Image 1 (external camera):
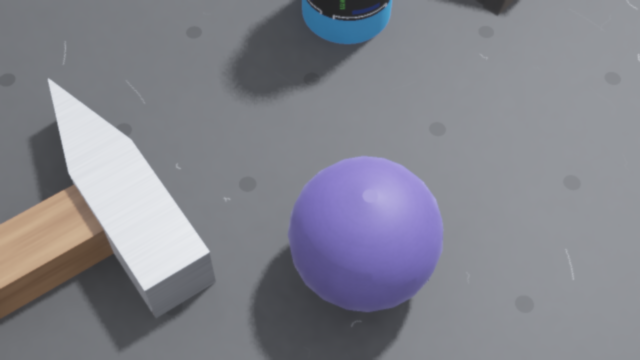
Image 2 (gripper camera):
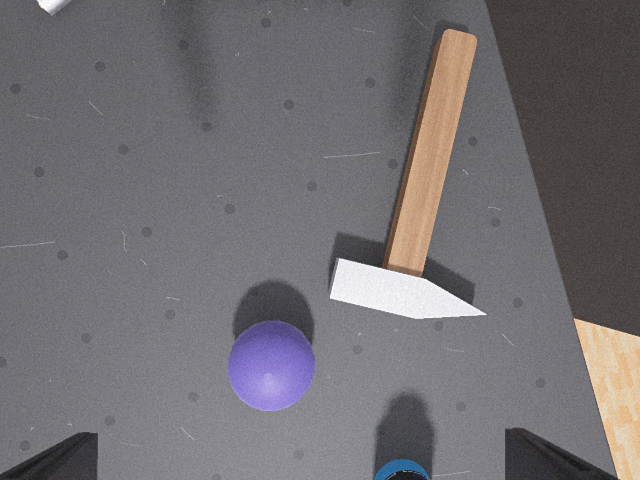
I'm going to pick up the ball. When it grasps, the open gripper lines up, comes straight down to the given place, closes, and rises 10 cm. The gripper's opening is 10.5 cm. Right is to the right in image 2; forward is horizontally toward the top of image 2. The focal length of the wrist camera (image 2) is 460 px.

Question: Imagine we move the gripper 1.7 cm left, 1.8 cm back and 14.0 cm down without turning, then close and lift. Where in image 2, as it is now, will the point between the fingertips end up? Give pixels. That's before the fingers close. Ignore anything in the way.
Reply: (273, 376)

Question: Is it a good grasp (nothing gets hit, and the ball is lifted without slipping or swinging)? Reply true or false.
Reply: false

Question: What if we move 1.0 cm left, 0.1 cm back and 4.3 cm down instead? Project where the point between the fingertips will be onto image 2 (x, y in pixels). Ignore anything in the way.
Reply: (277, 407)

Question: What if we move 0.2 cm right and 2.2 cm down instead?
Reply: (309, 429)
